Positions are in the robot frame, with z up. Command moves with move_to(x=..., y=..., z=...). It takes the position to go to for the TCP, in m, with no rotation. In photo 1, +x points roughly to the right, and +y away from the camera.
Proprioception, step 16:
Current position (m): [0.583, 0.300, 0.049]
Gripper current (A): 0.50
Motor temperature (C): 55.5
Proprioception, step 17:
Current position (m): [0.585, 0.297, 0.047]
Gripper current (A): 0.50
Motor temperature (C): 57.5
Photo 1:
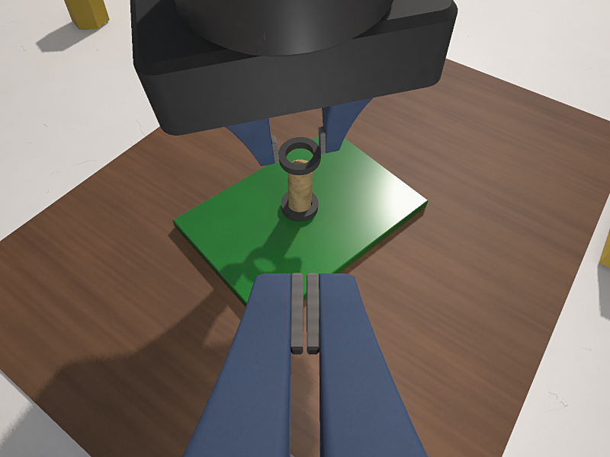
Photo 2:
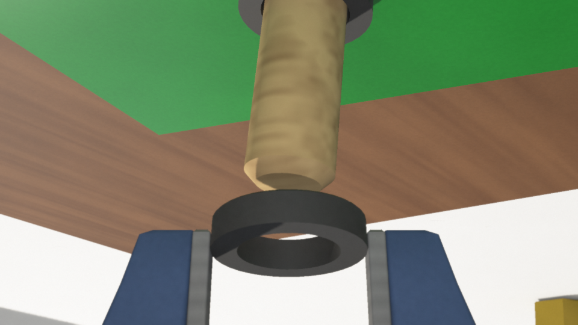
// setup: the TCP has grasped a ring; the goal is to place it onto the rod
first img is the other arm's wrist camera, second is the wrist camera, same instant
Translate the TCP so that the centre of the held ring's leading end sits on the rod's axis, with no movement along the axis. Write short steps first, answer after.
Now at [0.585, 0.297, 0.047]
Move by [0.000, 0.001, 0.000]
x: 0.585 + 0.000 = 0.585
y: 0.297 + 0.001 = 0.298
z: 0.047 + 0.000 = 0.047
Answer: move_to(x=0.585, y=0.298, z=0.047)
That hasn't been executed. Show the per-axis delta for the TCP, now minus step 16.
[0.002, -0.003, -0.002]
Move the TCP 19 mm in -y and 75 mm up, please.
move_to(x=0.585, y=0.278, z=0.122)
